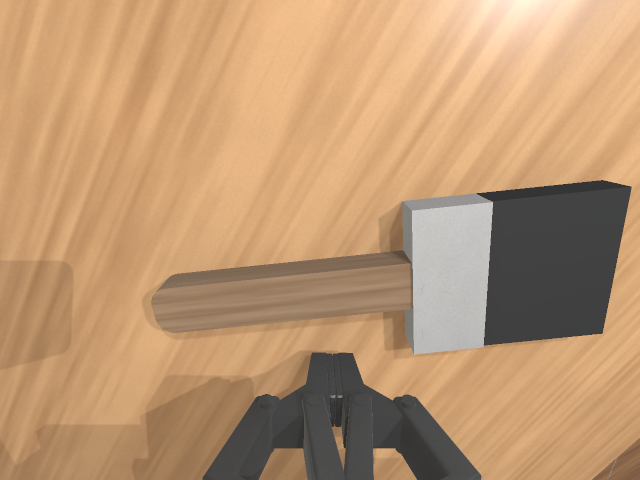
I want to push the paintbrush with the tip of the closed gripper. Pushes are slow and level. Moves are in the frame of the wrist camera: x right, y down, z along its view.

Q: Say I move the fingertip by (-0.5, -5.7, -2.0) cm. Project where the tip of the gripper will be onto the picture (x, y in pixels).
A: (319, 219)

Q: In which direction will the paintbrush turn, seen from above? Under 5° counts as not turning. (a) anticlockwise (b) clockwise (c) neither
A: b

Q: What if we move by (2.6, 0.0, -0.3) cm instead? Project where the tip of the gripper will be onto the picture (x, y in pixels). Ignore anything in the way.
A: (399, 369)

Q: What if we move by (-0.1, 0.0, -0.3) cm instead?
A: (328, 369)
